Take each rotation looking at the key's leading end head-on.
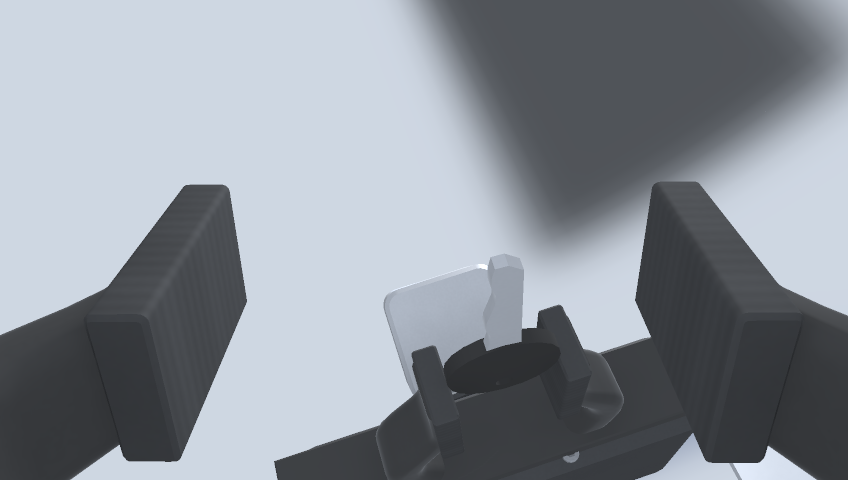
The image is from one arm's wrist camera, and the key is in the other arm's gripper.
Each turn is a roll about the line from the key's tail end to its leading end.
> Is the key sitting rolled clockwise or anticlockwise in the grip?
Clockwise

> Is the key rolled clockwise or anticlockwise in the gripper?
Clockwise
